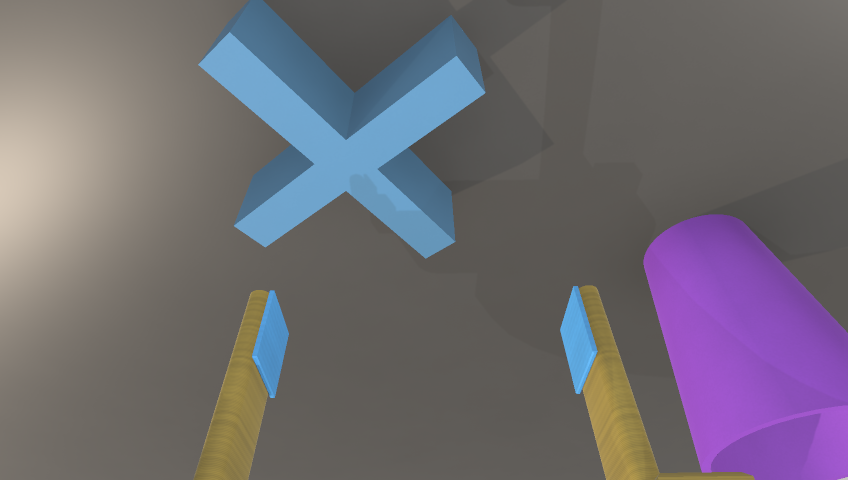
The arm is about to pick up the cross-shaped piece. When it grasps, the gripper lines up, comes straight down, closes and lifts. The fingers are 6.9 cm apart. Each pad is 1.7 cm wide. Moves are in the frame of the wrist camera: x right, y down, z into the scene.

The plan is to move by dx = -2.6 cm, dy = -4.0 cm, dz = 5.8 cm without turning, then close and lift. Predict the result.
The fingers miss it, and close on air.

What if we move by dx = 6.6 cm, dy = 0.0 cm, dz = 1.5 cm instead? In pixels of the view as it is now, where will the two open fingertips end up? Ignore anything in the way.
(538, 304) and (790, 300)

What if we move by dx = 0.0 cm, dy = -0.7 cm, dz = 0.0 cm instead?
(282, 281) and (566, 277)

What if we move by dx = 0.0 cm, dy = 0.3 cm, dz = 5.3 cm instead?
(325, 297) and (522, 295)

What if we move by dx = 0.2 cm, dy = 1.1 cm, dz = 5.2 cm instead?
(330, 322) and (529, 320)

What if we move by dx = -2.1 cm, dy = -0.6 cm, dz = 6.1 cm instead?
(271, 271) and (460, 268)

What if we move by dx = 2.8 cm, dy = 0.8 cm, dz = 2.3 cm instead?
(401, 329) and (641, 326)

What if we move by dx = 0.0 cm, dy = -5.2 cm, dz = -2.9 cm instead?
(237, 53) and (610, 48)
